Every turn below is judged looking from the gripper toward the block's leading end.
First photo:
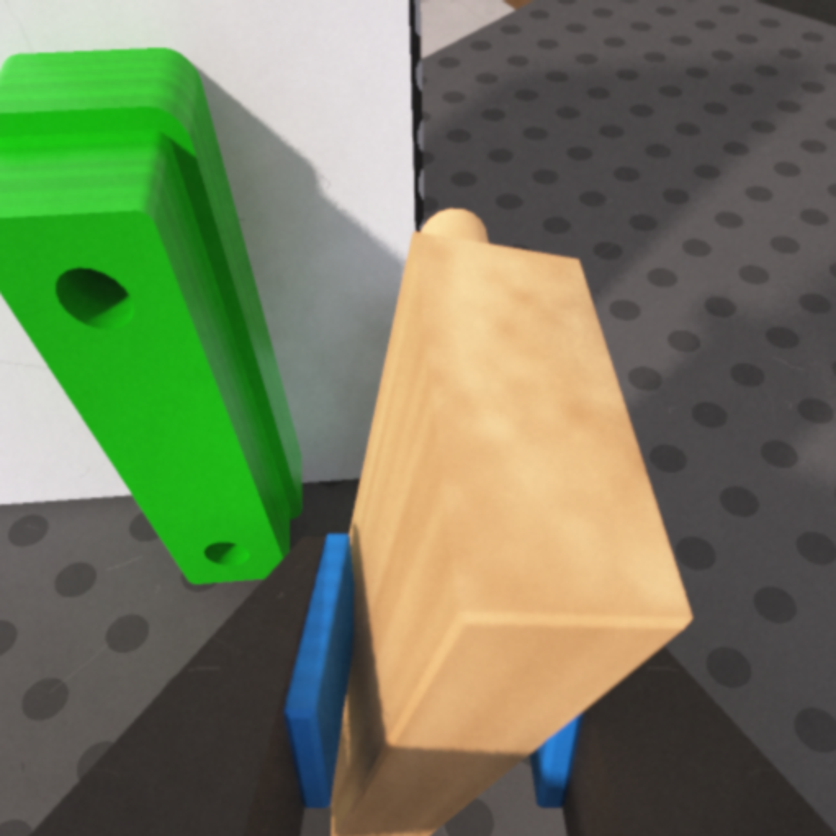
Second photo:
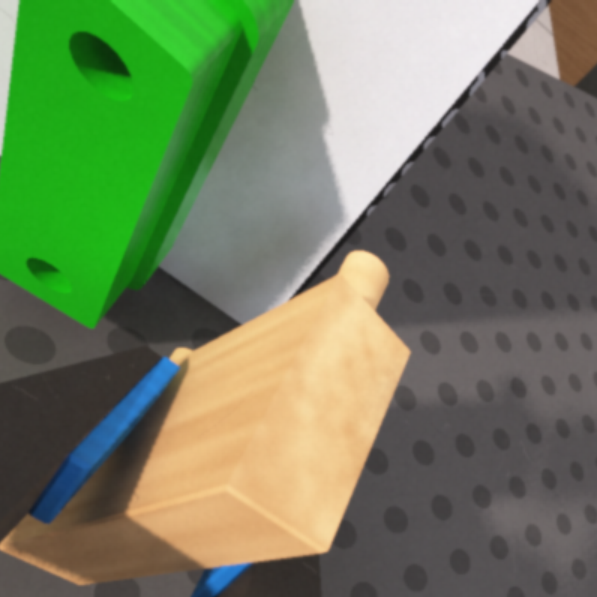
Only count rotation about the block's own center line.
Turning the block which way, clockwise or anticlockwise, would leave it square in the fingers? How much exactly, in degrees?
13° anticlockwise
